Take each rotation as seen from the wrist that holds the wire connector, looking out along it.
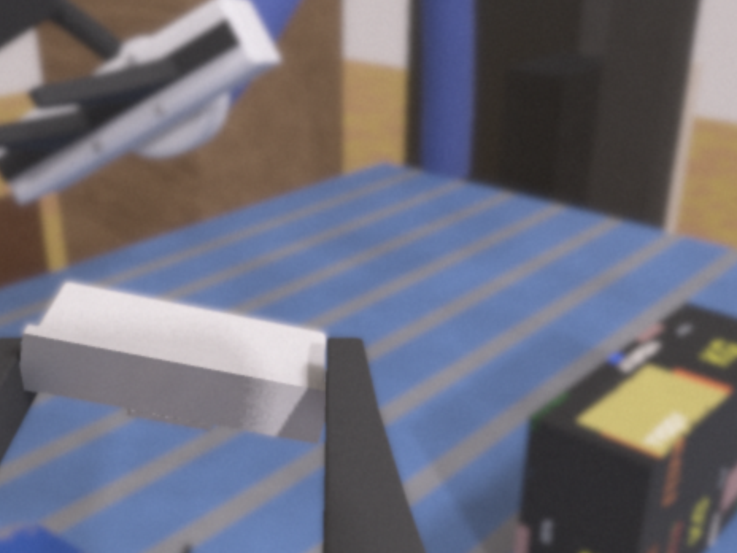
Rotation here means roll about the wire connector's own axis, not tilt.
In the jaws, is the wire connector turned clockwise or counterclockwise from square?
clockwise
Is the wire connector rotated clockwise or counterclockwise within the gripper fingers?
clockwise
